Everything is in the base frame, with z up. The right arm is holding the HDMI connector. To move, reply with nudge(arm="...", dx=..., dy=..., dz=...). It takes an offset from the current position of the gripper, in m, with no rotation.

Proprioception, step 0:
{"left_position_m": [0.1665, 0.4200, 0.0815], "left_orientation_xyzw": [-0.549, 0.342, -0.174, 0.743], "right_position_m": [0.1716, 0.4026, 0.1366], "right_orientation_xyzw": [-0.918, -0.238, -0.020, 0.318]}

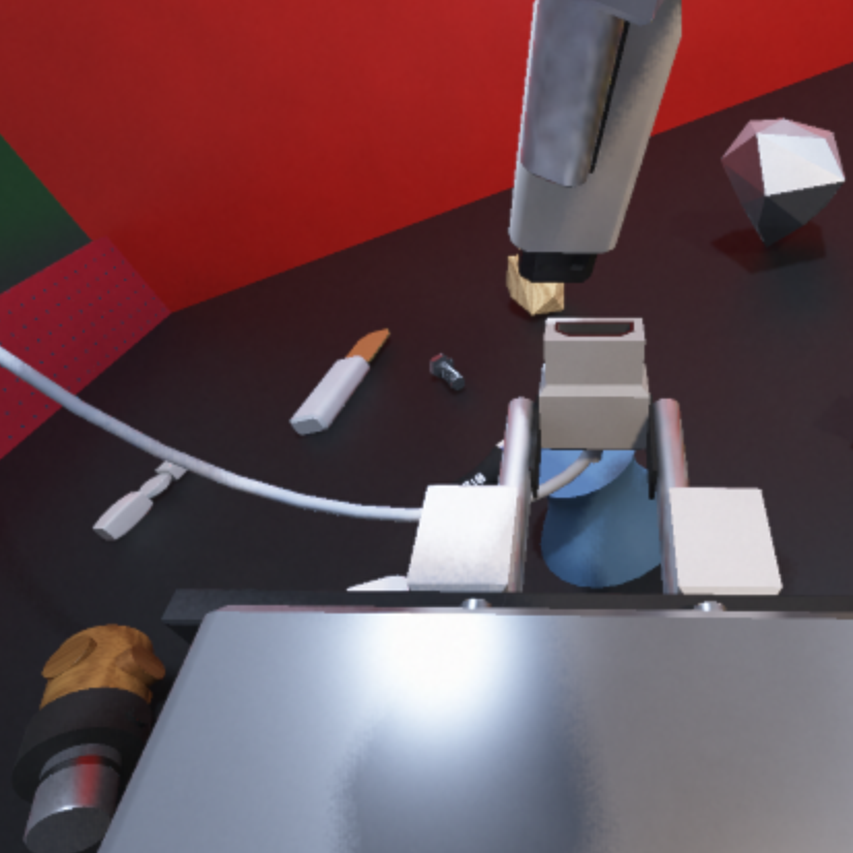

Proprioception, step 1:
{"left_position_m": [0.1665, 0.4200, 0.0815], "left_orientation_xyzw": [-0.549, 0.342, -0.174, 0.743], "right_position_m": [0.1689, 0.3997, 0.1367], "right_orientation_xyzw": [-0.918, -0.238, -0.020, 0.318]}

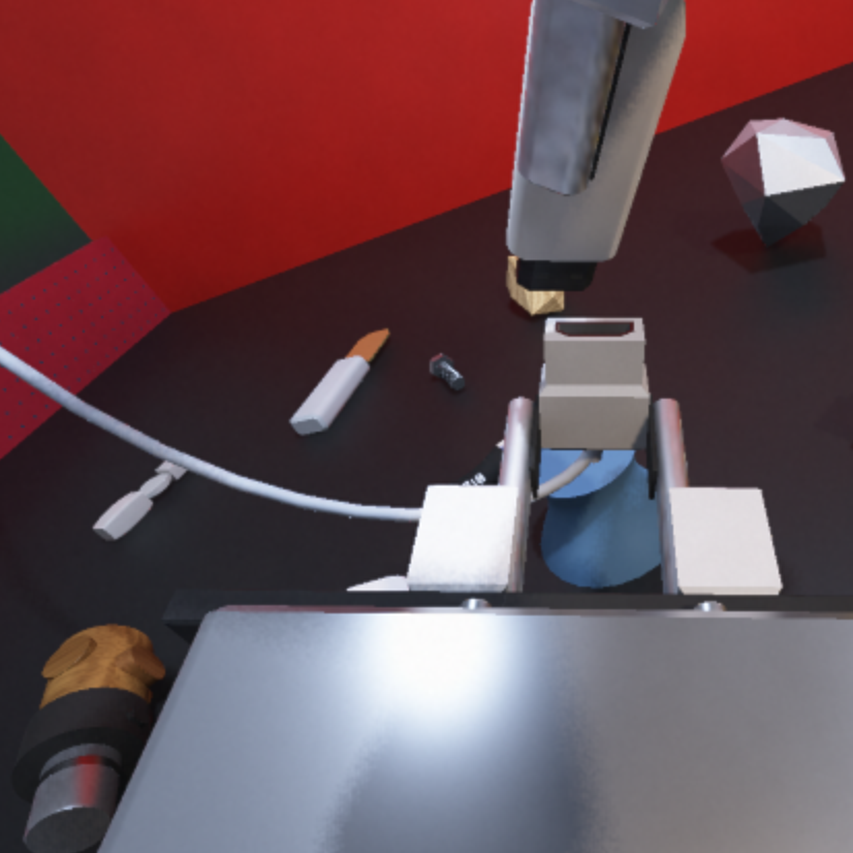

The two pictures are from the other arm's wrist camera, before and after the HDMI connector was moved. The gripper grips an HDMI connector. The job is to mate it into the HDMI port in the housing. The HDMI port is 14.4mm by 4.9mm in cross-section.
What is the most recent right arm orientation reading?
[-0.918, -0.238, -0.020, 0.318]
